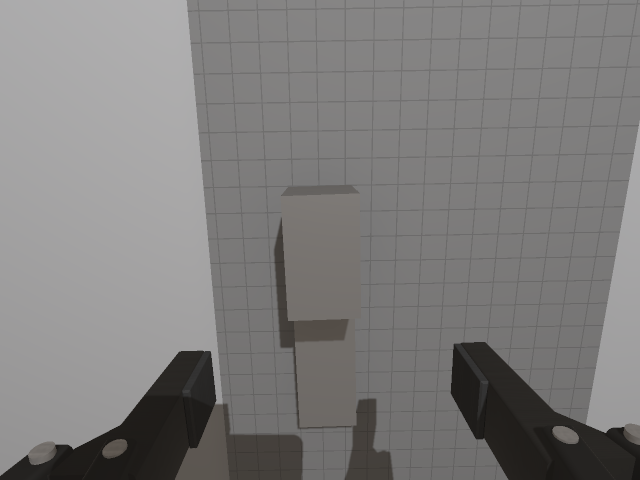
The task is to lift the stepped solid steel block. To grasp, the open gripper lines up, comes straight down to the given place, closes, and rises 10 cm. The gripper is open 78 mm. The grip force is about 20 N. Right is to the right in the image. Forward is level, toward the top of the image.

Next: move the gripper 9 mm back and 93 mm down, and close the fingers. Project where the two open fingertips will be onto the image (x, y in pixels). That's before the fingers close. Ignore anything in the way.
[258, 294] and [393, 290]

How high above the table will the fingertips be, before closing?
13 mm

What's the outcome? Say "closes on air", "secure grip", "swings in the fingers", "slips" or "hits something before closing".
secure grip
